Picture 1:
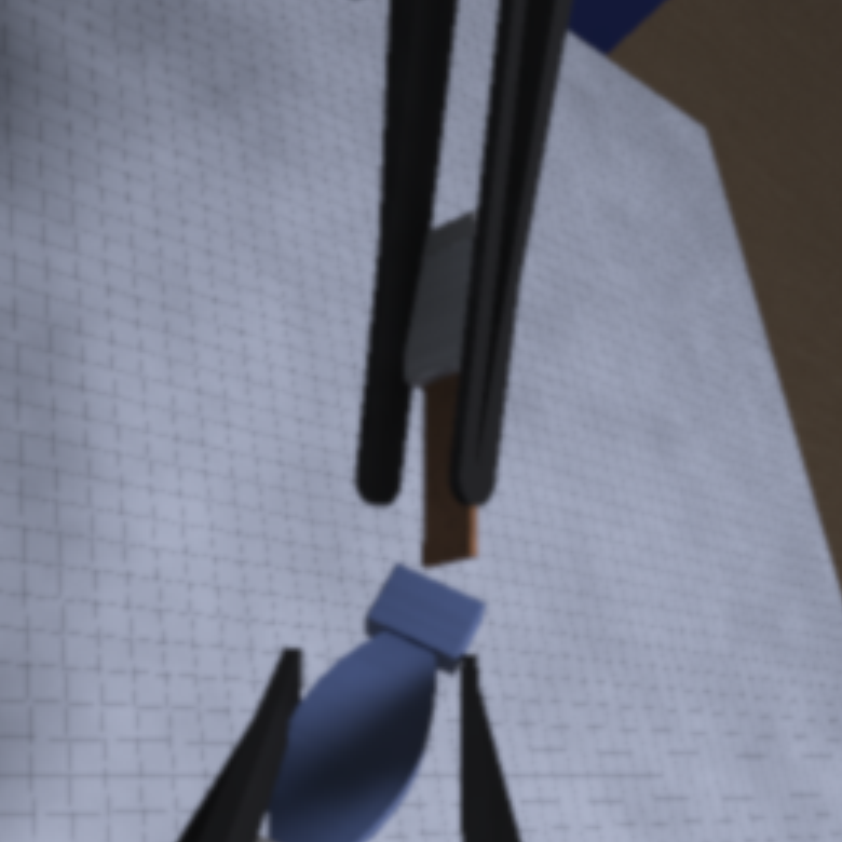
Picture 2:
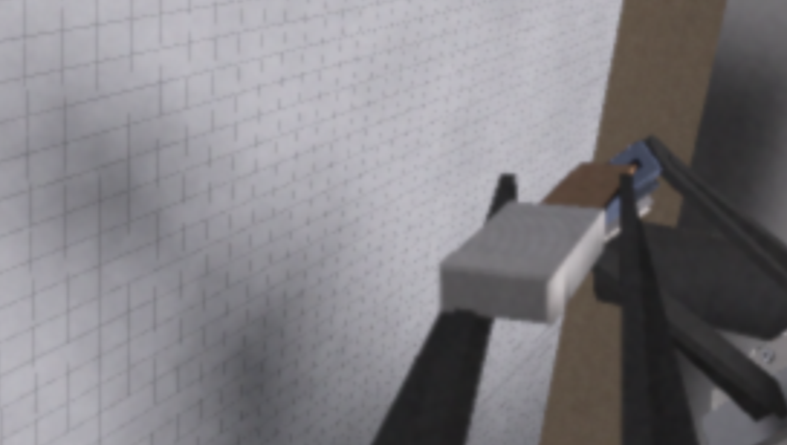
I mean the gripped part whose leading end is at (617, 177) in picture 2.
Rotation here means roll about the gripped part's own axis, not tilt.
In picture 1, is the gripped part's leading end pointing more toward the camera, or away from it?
Away
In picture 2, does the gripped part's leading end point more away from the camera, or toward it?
Toward
